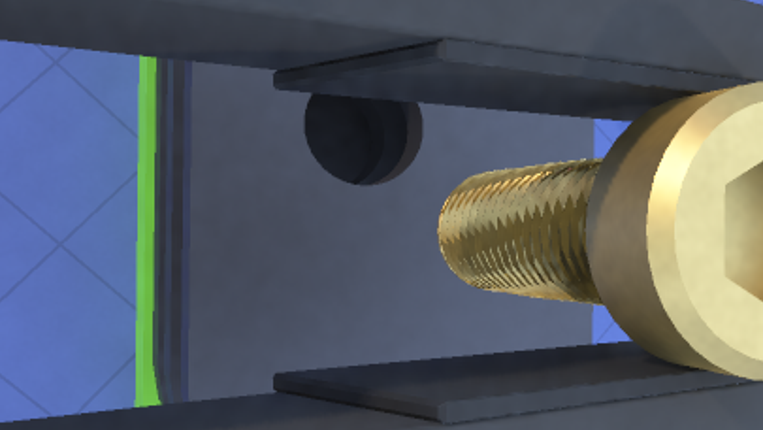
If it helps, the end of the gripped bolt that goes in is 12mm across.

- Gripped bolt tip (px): (492, 231)
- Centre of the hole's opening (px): (365, 125)
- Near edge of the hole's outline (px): (304, 132)
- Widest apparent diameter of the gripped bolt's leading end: 116 px
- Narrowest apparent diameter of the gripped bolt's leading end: 109 px
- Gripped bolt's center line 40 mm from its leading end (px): (695, 231)
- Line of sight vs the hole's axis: 15°
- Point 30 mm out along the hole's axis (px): (452, 99)

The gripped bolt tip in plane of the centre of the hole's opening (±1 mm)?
No
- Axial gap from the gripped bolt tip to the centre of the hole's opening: 21 mm
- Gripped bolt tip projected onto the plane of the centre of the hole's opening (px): (426, 231)
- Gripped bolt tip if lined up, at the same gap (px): (423, 108)

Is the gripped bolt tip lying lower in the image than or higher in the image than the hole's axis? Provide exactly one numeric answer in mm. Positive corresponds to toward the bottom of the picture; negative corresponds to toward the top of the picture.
13

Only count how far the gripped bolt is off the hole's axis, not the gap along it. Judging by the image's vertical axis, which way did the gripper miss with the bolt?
Down

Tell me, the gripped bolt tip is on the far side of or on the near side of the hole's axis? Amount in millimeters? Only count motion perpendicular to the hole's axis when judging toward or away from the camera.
Far side, 5 mm

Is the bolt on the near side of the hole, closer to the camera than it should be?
No

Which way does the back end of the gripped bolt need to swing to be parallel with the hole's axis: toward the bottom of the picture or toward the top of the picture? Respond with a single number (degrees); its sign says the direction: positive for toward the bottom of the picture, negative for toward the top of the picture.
0
